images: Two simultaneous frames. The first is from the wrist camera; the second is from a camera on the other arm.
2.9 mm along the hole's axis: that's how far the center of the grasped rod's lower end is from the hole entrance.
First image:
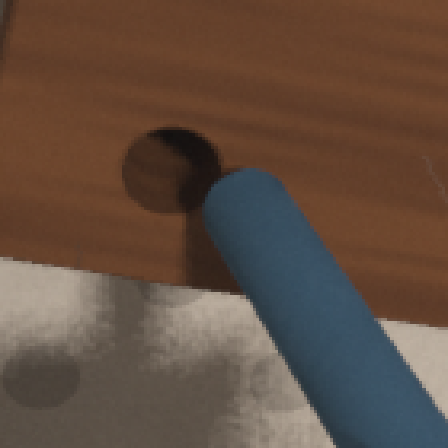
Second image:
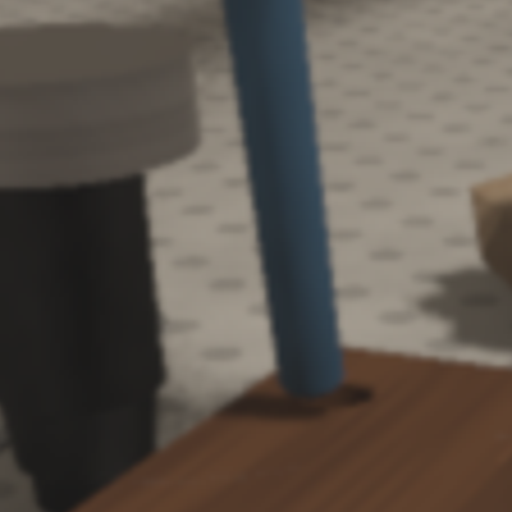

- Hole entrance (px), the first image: (171, 174)
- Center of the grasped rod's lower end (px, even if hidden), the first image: (241, 201)
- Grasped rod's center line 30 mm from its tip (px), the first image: (357, 382)
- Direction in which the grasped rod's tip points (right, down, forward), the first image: [-0.41, -0.40, 0.82]
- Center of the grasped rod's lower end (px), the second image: (312, 386)
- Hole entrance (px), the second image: (336, 393)
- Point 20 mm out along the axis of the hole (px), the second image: (328, 217)
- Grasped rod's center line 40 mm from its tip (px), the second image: (265, 21)
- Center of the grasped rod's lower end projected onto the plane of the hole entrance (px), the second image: (313, 411)
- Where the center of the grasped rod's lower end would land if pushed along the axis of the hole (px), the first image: (239, 186)
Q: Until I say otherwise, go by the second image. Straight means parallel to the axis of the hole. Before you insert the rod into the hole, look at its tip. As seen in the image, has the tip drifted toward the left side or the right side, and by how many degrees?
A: The right side, 4 degrees
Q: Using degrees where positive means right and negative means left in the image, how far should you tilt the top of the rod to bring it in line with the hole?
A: 4°
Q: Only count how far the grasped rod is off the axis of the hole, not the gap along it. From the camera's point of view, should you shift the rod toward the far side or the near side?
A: The far side
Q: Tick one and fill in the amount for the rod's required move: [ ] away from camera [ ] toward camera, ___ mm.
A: Away from camera, 5.3 mm
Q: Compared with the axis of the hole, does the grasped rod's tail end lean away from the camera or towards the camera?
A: Towards
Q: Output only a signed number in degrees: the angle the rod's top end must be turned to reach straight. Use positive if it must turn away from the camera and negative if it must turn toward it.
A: 13
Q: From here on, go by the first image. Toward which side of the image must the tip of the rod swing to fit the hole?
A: Right
